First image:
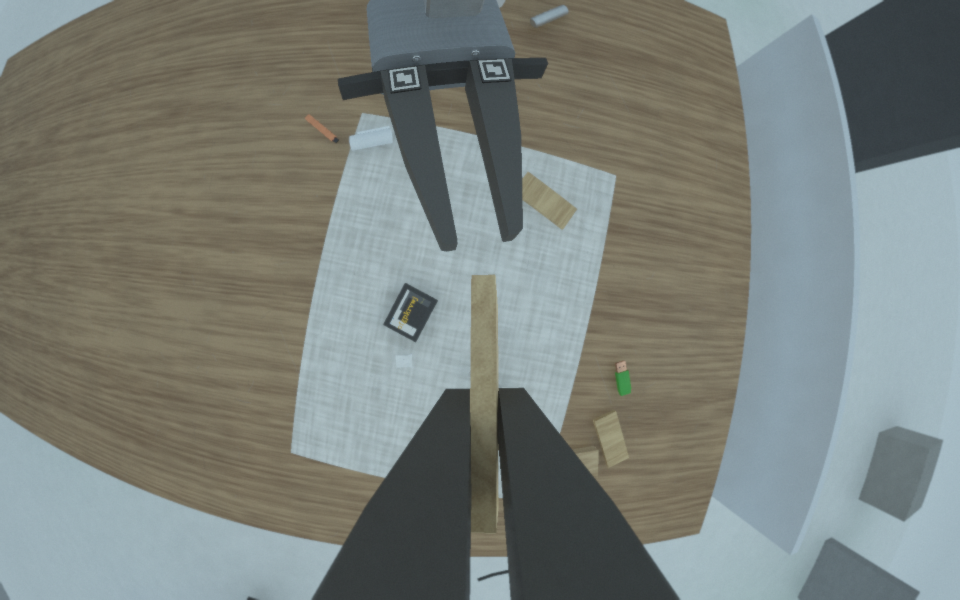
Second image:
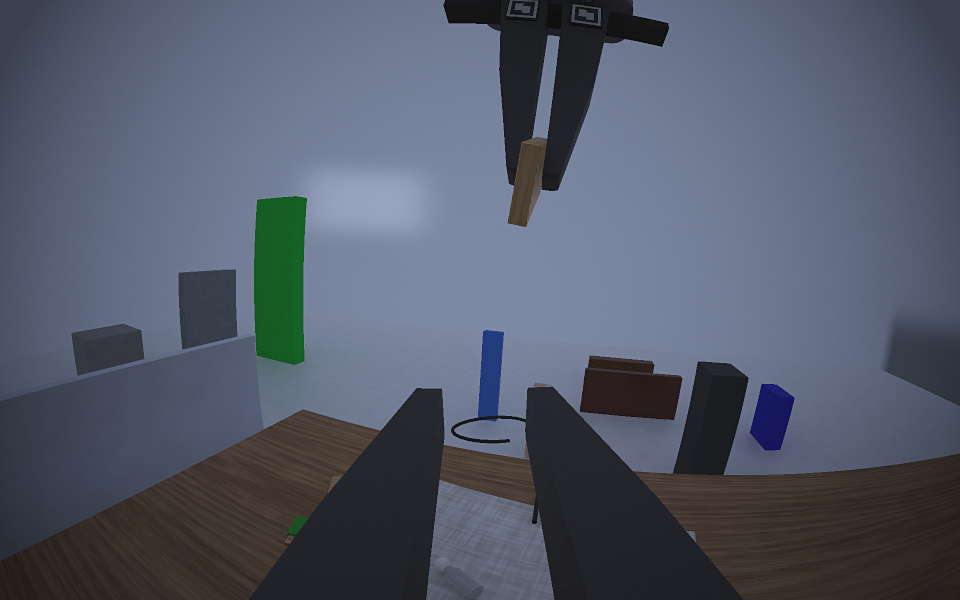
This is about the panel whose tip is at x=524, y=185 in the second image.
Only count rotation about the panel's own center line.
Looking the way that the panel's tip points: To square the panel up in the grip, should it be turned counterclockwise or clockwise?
Clockwise
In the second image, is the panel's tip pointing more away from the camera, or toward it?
Toward
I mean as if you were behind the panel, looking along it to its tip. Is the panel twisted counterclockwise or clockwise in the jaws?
Counterclockwise
